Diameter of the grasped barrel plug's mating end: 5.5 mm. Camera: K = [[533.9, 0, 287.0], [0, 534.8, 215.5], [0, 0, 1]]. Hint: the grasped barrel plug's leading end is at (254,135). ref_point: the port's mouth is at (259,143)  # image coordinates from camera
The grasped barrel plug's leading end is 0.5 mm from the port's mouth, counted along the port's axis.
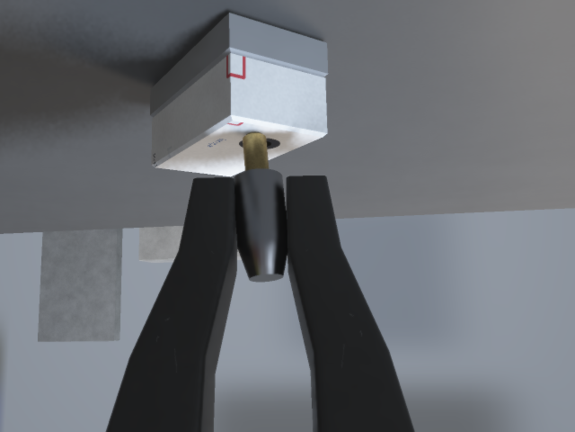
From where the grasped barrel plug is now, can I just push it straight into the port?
No. Swing the grasped barrel plug's tail end 4 deg left and 11 deg farther from the camera, pivoting on its tip. Move the grasped barrel plug 1 mm right and 8 mm farther from the camera. Then push it straight in.
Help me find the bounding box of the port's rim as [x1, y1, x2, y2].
[247, 140, 271, 147]
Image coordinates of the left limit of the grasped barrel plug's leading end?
(245,136)
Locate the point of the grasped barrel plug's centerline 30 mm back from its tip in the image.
(264,260)
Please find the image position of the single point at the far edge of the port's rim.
(259,147)
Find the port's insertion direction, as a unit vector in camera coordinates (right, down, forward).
[-0.02, -0.99, 0.15]
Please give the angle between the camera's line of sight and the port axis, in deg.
74 deg
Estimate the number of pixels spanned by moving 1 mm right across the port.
4.0
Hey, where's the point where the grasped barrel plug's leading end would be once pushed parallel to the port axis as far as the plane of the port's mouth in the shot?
(254,133)
